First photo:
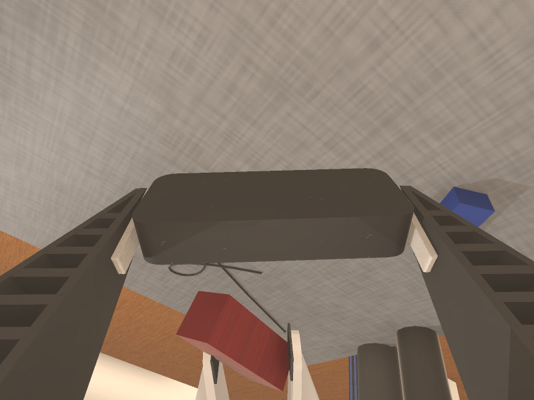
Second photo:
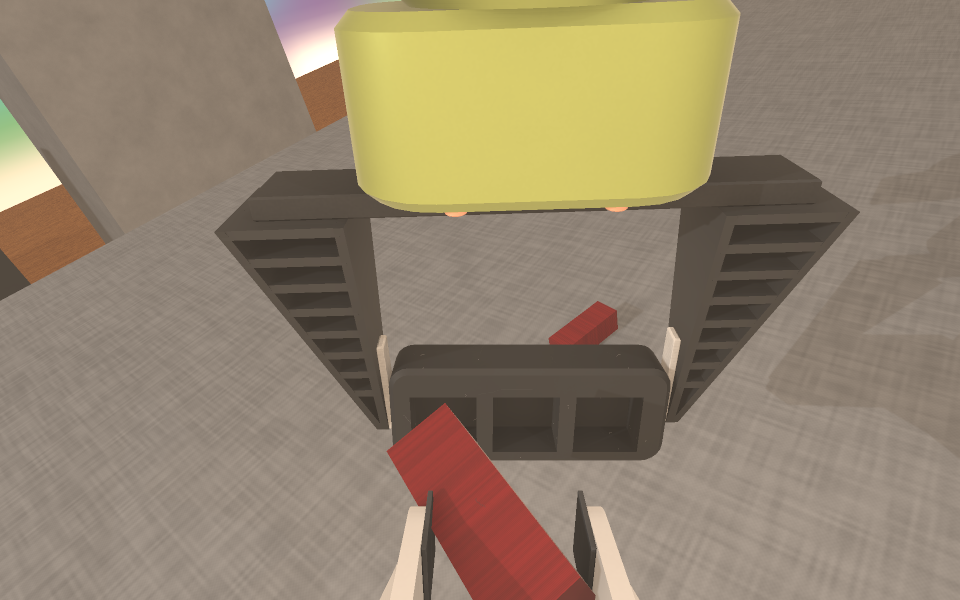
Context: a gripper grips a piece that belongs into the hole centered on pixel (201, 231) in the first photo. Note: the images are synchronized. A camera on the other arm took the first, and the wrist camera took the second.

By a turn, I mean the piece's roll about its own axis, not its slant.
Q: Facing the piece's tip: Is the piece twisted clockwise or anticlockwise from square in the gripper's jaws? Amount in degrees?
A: Clockwise, 26°
